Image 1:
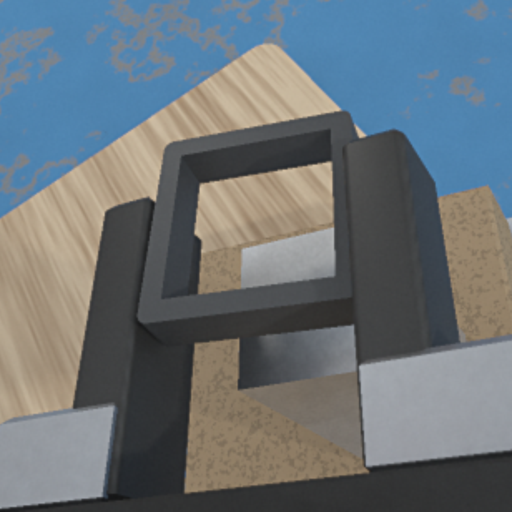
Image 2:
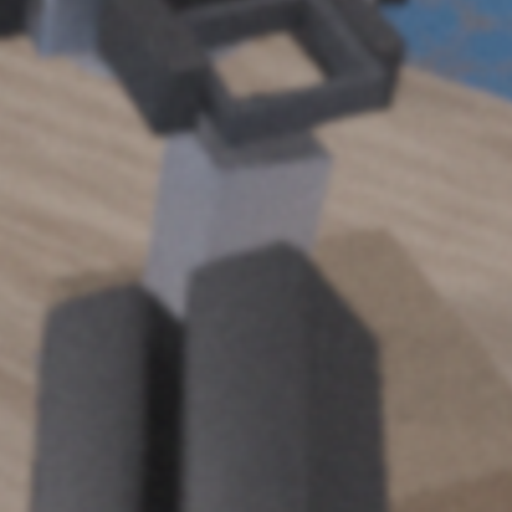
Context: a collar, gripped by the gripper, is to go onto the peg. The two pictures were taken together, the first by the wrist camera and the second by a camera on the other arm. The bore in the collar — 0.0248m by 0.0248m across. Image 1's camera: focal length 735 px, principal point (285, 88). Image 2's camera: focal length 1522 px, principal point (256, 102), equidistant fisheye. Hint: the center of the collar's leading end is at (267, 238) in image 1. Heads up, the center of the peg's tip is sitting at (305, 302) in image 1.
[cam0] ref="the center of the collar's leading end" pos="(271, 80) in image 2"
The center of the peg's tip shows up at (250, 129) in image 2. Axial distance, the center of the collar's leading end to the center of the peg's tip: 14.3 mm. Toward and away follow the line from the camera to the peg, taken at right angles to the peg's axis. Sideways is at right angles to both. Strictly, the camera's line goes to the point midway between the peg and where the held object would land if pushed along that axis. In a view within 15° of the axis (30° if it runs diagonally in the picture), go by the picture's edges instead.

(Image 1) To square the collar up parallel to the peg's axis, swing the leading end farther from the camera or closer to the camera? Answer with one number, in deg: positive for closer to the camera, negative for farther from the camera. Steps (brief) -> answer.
Leading end at (267, 238)
10 mm back along its center line: (246, 202)
If it were straight, that would be at (236, 209)
The difference has a component of 2.8 px closer to the camera
At about 5.27 px/mm, that's 2.8 / 5.27 = 0.5 mm
Its tail end leans asin(0.5 / 10) = 3° that way, so its leading end points farther from the camera
Final answer: +3

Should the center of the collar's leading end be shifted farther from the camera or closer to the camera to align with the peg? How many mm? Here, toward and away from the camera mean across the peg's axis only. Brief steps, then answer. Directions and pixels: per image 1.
Image 1: leading end at (267, 238), peg at (305, 302)
Image 2: leading end at (271, 80), peg at (250, 129)
Let g be the gap along the axis, d the offset away from image 1's camera, and s the offset downward in image 1
s ≈ -3.6 mm
In image 1 it looks 10.4 mm out along the axis: 0.54 g + 0.84 d + 0.02 s = 10.4
In image 2 it looks 9.7 mm out along the axis: 0.84 g - 0.15 d + 0.51 s = 9.7
Solving: g = 14.3 mm, d = 3.3 mm
Final answer: 3.3 mm closer

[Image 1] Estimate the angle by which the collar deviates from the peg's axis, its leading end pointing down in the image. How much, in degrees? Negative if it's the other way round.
+9

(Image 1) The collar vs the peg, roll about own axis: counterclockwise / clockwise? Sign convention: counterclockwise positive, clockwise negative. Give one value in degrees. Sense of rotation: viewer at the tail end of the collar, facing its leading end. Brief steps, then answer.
Across its leading end, its midline runs from (173, 251) to (367, 223)
Matched to the peg, that would run from (173, 251) to (367, 223)
So it's rolled about 0°
Final answer: 0
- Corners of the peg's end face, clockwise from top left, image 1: (241, 249), (369, 219), (383, 366), (237, 390)
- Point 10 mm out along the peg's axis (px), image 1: (278, 279)
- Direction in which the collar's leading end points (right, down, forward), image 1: [0.29, 0.65, 0.70]
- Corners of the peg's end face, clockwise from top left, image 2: (169, 102), (280, 90), (334, 157), (218, 172)
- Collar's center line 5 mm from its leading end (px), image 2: (273, 59)
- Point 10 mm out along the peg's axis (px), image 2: (259, 85)
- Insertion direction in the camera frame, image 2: [-0.16, 0.84, 0.52]
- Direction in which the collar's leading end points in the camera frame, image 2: [-0.05, 0.77, 0.63]
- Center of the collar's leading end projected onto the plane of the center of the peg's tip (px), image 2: (259, 143)
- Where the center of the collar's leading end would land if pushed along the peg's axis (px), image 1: (306, 273)

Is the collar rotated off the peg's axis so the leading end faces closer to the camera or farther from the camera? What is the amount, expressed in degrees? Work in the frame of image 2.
8° farther
